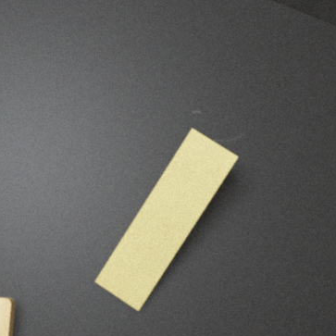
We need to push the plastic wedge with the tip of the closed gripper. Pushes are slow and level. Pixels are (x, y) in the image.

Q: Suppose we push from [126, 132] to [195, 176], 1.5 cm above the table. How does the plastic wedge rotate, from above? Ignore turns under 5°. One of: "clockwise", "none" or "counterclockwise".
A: clockwise
